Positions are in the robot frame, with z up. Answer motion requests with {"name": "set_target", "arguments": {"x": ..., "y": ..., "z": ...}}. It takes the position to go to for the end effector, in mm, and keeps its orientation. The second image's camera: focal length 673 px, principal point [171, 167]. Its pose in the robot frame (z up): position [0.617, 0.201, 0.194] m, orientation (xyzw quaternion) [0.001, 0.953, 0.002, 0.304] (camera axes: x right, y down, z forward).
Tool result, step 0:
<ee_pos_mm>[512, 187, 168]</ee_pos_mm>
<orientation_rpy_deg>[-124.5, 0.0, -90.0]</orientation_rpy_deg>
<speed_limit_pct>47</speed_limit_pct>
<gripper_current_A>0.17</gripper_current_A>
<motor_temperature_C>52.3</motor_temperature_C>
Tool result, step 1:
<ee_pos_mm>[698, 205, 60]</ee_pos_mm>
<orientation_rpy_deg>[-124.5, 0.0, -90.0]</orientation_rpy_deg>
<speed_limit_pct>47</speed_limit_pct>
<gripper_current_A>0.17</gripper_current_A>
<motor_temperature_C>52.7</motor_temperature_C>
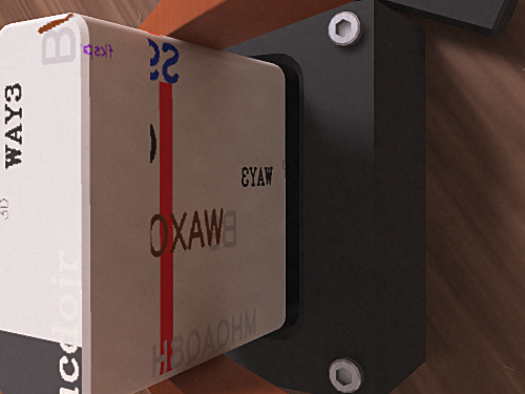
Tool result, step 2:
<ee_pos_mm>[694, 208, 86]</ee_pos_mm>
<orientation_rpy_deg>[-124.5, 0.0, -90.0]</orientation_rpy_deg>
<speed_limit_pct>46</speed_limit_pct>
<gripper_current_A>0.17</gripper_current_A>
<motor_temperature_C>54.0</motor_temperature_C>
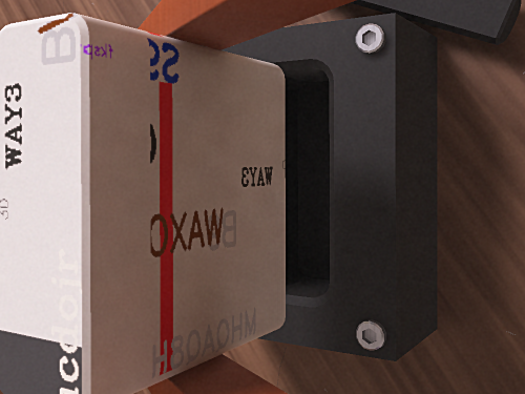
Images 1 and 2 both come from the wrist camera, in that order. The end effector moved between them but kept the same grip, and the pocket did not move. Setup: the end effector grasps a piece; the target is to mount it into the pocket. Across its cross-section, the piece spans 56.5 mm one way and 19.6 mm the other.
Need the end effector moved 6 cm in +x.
{"name": "set_target", "arguments": {"x": 754, "y": 208, "z": 86}}
